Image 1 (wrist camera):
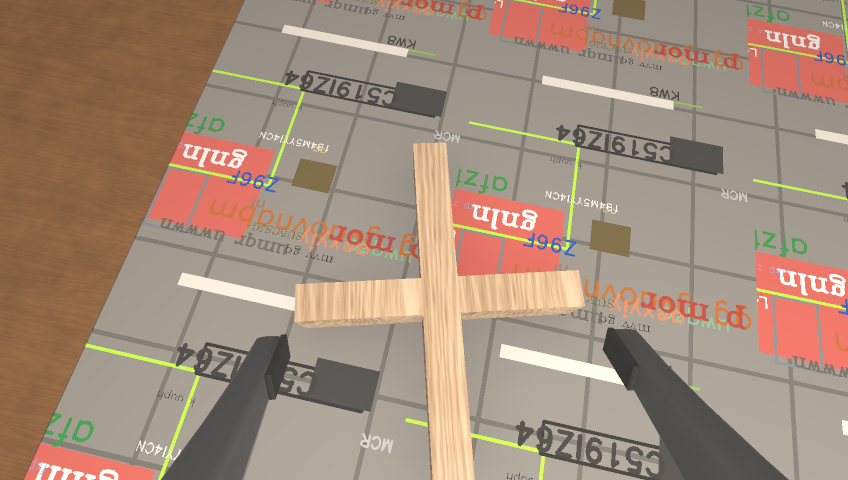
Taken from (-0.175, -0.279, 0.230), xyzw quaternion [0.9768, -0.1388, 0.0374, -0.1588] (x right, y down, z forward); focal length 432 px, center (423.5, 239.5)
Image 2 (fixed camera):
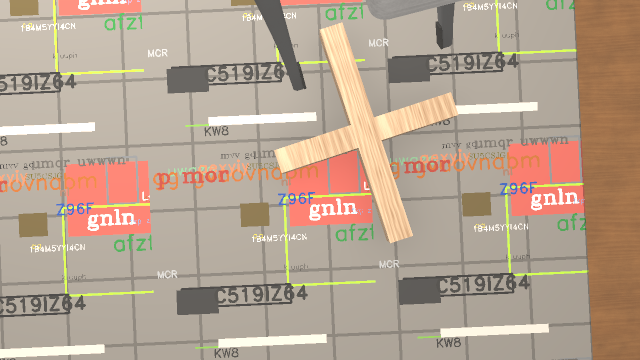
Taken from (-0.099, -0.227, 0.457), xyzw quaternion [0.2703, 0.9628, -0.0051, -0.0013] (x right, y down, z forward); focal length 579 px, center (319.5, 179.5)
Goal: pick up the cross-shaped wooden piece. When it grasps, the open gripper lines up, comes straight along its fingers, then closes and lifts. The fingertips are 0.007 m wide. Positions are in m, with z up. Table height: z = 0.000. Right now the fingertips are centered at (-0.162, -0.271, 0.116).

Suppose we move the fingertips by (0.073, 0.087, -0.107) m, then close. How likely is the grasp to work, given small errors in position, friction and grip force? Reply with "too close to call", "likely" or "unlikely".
unlikely

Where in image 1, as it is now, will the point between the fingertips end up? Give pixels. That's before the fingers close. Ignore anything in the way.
(508, 174)

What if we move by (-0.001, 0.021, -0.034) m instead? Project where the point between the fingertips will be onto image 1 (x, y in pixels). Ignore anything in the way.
(420, 292)

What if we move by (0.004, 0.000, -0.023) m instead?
(454, 345)

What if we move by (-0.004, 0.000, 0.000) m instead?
(432, 346)

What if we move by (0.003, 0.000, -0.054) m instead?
(445, 352)

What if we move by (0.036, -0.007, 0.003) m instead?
(589, 327)

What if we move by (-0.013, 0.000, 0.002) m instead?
(401, 355)

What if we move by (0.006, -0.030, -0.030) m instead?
(487, 441)

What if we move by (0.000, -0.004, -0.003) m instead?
(452, 357)
